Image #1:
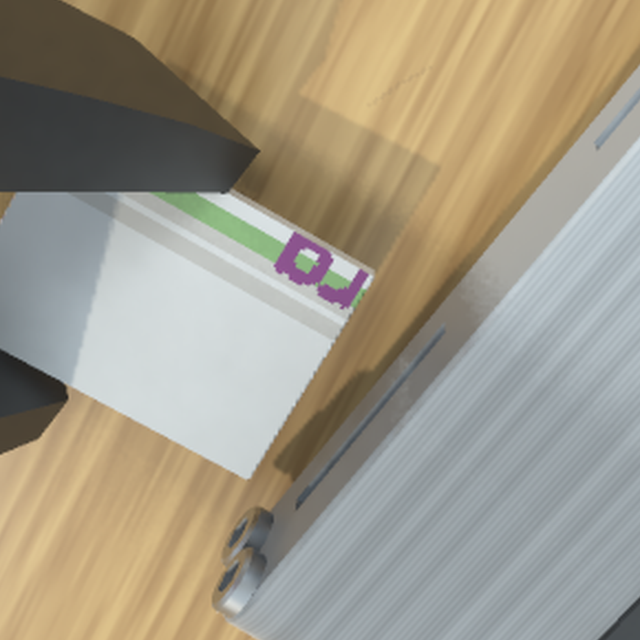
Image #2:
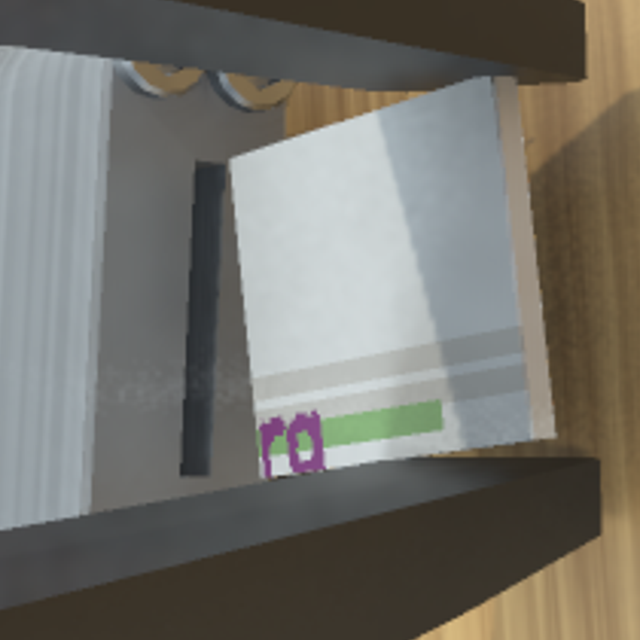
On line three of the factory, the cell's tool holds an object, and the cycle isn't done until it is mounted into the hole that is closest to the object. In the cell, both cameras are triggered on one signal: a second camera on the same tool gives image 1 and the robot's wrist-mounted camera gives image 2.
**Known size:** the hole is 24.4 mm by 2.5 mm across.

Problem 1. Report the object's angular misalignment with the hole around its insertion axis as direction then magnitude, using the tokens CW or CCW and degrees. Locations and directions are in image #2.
CCW 6

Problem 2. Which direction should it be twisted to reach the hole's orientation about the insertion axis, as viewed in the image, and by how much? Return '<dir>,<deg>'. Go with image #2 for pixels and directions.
clockwise,6

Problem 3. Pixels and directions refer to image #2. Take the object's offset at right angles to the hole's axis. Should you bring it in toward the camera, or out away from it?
In toward the camera

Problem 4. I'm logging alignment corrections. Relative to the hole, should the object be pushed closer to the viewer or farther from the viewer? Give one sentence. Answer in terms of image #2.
It should be pushed closer to the viewer.

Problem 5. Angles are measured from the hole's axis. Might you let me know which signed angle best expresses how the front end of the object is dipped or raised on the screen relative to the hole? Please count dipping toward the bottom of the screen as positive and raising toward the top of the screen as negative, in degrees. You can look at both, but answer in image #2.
+6°

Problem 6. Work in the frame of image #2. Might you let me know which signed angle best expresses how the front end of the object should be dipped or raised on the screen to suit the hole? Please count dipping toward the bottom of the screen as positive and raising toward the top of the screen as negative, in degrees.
-6°

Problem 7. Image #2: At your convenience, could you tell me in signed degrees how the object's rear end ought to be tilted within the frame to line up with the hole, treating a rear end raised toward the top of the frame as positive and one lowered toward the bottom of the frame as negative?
-6°

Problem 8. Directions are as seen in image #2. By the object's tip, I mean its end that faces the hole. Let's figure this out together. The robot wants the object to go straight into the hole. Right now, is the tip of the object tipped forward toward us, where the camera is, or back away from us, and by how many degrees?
Forward toward us, 4 degrees.

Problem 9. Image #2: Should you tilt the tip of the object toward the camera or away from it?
away

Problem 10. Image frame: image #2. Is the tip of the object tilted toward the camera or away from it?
toward
